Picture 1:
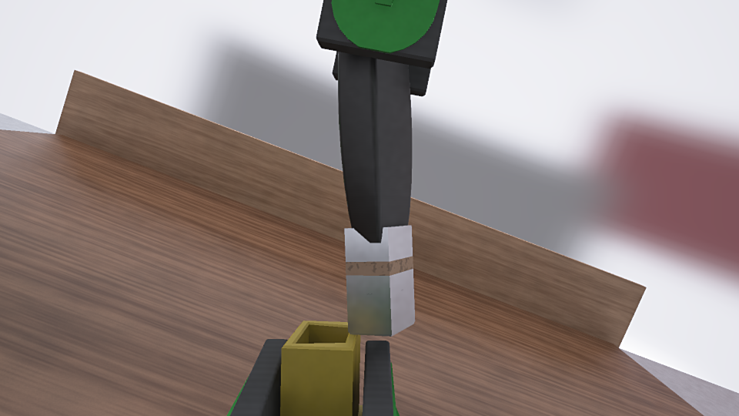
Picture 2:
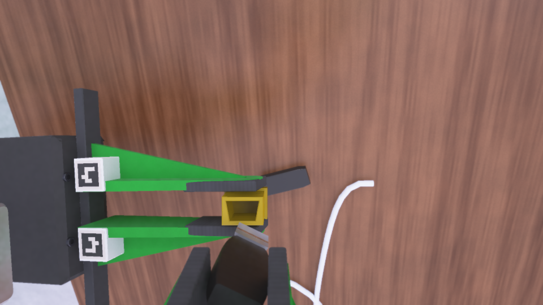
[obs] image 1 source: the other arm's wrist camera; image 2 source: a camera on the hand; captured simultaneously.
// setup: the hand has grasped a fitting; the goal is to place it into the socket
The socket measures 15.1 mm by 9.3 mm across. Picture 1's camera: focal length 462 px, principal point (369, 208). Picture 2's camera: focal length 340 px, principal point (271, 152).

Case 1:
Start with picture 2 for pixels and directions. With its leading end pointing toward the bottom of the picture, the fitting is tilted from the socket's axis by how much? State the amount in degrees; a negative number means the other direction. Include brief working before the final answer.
Leading end at (249, 237)
50 mm back along its center line: (241, 274)
If it were straight, that would be at (238, 283)
The difference has a component of 8.8 px toward the top of the picture
At about 3.16 px/mm, that's 8.8 / 3.16 = 2.8 mm
Its rear end leans asin(2.8 / 50) = 3° that way, so its leading end points toward the bottom of the picture
Answer: +3
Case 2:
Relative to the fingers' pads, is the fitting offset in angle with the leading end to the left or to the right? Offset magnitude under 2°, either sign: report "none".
none
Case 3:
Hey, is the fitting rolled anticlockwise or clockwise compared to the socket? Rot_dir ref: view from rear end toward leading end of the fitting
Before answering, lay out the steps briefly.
Across its leading end, its midline runs from (236, 231) to (263, 243)
Matched to the socket, that would run from (234, 237) to (264, 237)
So it's rolled about 26° clockwise
Answer: clockwise
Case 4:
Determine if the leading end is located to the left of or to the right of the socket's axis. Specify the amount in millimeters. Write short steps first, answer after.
Leading end at (249, 237), socket at (242, 211)
Gap along the axis ≈ 0.5 mm
Pushed straight in, it lands at (249, 237)
Its miss has a component of 7.3 px to the right
Scale that way ≈ 2.18 px/mm
Offset = 7.3 / 2.18 = 3.3 mm
Answer: right, 3.3 mm
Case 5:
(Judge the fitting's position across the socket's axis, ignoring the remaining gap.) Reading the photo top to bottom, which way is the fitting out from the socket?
Toward the bottom
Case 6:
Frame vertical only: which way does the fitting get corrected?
Toward the top
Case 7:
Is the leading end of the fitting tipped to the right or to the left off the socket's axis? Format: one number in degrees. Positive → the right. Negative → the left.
-1
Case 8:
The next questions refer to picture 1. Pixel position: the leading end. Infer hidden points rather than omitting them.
(384, 328)
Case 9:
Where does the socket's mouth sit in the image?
(325, 332)
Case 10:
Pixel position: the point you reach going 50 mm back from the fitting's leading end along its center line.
(376, 88)
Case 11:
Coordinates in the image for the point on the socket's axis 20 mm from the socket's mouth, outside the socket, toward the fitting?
(326, 233)
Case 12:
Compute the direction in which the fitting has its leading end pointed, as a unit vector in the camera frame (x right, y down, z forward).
[0.04, 1.00, -0.01]
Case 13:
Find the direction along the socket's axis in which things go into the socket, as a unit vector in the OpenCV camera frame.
[-0.02, 1.00, 0.01]
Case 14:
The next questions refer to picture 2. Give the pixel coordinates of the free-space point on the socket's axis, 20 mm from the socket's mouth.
(237, 221)
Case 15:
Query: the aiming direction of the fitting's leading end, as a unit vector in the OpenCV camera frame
[-0.01, 0.02, 1.00]
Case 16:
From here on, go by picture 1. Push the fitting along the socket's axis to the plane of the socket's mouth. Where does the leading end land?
(384, 330)
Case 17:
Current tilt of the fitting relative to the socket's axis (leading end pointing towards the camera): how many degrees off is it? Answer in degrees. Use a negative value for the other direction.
+1
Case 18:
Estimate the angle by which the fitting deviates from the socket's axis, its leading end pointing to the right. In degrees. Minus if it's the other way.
+3
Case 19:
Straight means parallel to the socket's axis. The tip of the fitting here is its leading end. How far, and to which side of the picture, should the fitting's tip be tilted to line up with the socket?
3° to the left
